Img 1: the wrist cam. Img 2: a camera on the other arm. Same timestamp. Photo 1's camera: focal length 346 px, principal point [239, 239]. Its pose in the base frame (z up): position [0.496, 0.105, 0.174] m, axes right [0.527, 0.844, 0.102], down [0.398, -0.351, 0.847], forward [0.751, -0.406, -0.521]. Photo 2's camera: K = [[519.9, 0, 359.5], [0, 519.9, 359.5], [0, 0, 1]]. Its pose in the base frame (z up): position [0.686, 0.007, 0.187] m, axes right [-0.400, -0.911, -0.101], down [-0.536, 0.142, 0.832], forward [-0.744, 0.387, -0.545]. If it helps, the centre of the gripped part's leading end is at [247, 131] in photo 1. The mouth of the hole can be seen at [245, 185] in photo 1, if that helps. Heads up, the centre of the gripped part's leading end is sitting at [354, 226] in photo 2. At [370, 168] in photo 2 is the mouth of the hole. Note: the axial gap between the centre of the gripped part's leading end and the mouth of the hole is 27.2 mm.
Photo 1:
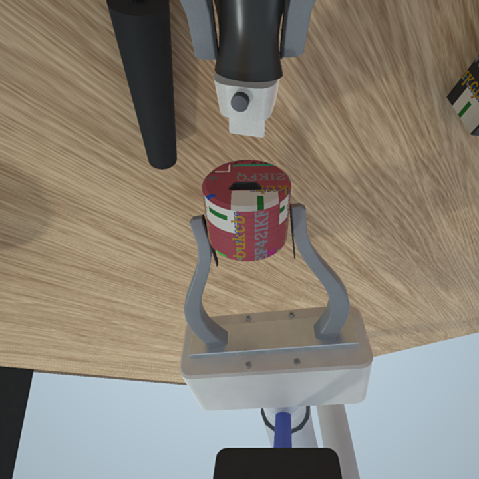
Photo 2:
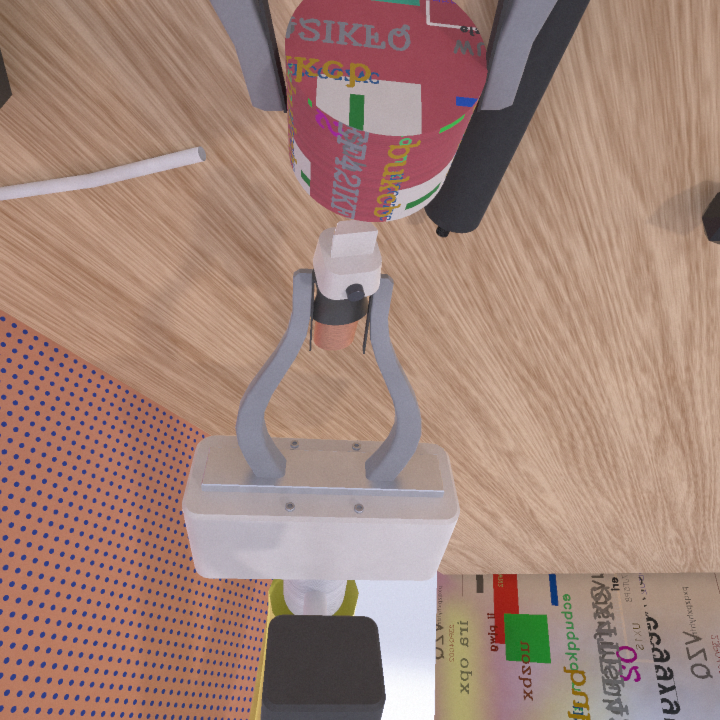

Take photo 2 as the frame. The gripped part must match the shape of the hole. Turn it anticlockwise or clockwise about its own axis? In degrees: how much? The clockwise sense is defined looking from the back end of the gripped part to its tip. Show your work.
Across its tip, its midline runs from [333, 228] to [375, 224]
Matched to the hole, that would run from [332, 224] to [376, 228]
So it's rolled about 13° clockwise
Answer: Anticlockwise, 13°
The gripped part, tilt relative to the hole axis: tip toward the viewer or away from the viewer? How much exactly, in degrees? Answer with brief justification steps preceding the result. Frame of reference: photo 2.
Tip at [354, 226]
50 mm back along its center line: [339, 308]
If it were straight, that would be at [342, 291]
The difference has a component of 17.5 px toward the viewer
At about 2.28 px/mm, that's 17.5 / 2.28 = 7.7 mm
Its back end leans asin(7.7 / 50) = 9° that way, so its tip points away from the viewer
Answer: Away, 9°
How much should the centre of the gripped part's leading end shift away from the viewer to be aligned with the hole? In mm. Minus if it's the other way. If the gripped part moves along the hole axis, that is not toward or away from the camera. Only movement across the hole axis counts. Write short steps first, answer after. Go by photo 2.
Photo 2: tip at [354, 226], hole at [370, 168]
Photo 1: tip at [247, 131], hole at [245, 185]
Let g be the gap along the axis, d the offset away from photo 2's camera, and s the offset to the right in photo 2
s ≈ -1.4 mm
In photo 2 it looks 17.9 mm out along the axis: 0.61 g - 0.79 d - 0.01 s = 17.9
In photo 1 it looks 21.7 mm out along the axis: 0.83 g + 0.56 d - 0.07 s = 21.7
Solving: g = 27.2 mm, d = -1.7 mm
Answer: 1.7
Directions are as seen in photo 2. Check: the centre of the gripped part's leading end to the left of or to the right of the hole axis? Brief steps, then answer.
Tip at [354, 226], hole at [370, 168]
Gap along the axis ≈ 27.2 mm
Pushed straight in, it lands at [364, 172]
Its miss has a component of 5.2 px to the left
Scale that way ≈ 3.76 px/mm
Offset = 5.2 / 3.76 = 1.4 mm
Answer: Left
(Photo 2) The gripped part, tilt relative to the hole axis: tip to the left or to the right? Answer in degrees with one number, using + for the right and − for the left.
0
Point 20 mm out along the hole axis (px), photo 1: [244, 146]
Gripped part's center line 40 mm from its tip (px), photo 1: [248, 23]
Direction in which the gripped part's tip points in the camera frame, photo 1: [0.01, 0.62, 0.78]
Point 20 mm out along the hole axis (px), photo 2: [362, 210]
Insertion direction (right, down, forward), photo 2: [0.11, -0.29, -0.95]
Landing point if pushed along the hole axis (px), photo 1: [248, 187]
